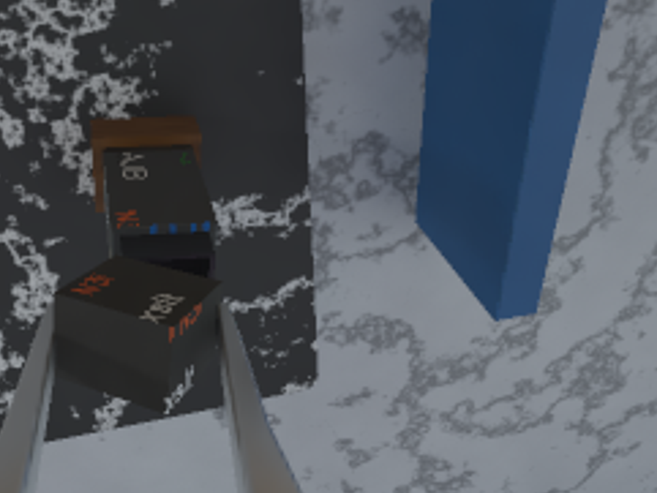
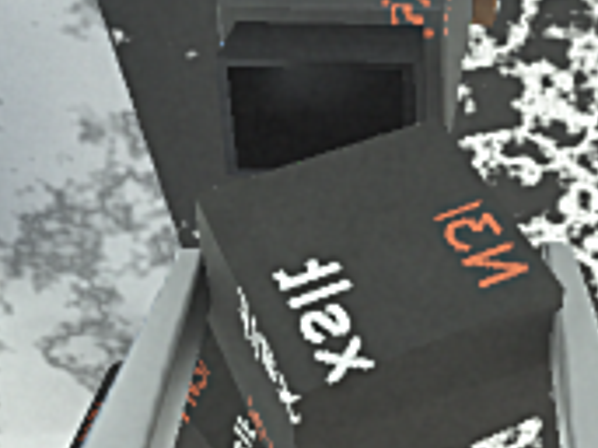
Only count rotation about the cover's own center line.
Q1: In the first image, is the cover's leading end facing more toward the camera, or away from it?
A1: away

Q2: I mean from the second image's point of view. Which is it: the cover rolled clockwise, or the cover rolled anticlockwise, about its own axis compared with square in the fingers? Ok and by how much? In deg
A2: 4° clockwise

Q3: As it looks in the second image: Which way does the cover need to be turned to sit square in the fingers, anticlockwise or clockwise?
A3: anticlockwise

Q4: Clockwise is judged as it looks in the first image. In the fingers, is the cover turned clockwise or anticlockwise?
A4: clockwise

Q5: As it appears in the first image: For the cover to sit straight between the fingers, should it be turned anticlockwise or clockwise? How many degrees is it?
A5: 4° anticlockwise
